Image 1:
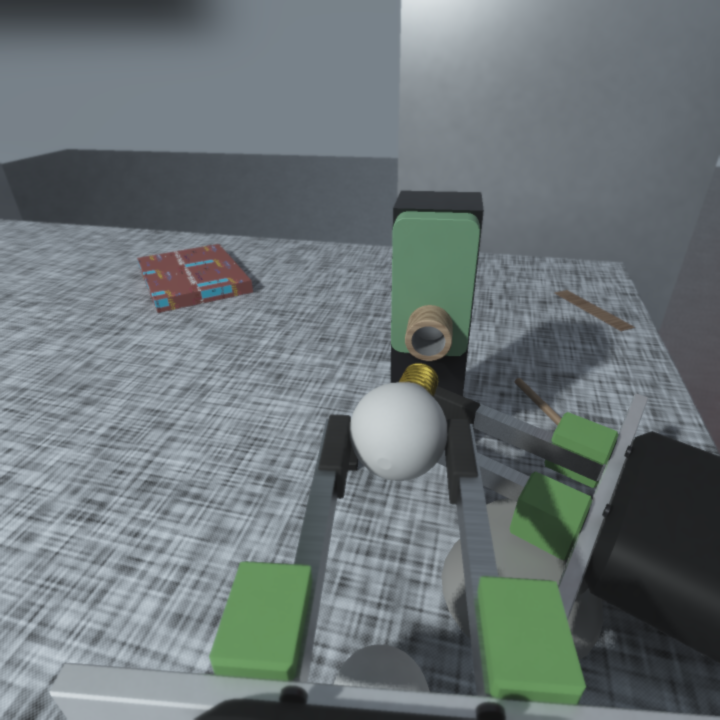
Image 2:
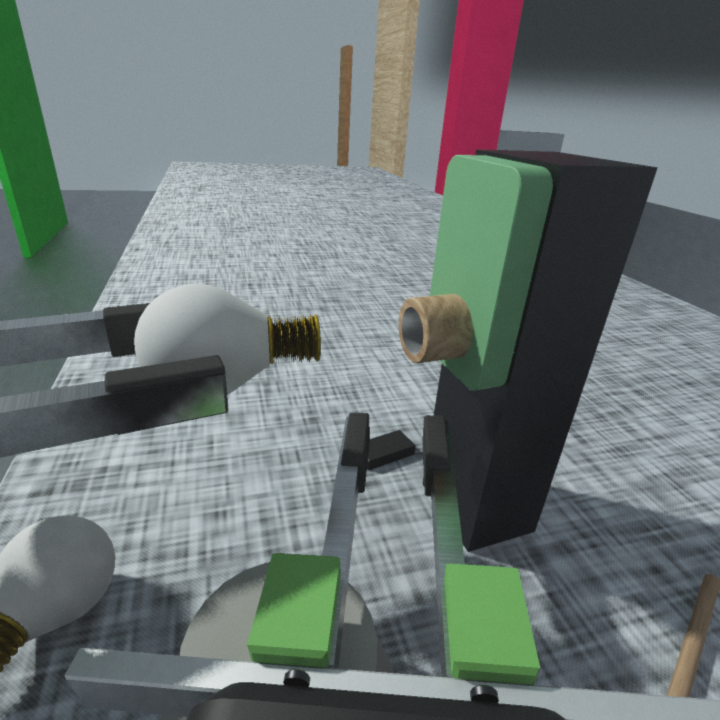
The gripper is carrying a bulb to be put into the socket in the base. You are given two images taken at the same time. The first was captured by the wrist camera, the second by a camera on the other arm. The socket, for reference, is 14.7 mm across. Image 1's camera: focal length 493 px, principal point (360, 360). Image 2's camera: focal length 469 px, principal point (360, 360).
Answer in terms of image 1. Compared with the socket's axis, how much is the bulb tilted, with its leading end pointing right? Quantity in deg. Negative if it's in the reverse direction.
9
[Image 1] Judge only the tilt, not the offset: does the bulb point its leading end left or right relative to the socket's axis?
Right
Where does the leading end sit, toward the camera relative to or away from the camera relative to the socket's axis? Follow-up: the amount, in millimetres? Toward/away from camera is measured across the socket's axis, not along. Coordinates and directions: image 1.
Toward, 0.6 mm
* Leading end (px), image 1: (421, 377)
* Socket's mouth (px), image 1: (428, 341)
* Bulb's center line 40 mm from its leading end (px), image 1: (391, 446)
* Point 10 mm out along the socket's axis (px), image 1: (426, 353)
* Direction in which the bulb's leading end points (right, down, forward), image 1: [0.33, -0.51, 0.79]
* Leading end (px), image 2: (318, 338)
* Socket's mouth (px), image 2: (412, 330)
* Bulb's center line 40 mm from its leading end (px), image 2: (170, 344)
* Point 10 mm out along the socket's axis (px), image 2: (382, 334)
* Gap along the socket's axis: 29.5 mm
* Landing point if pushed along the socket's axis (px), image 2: (410, 327)
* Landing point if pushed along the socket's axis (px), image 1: (426, 340)
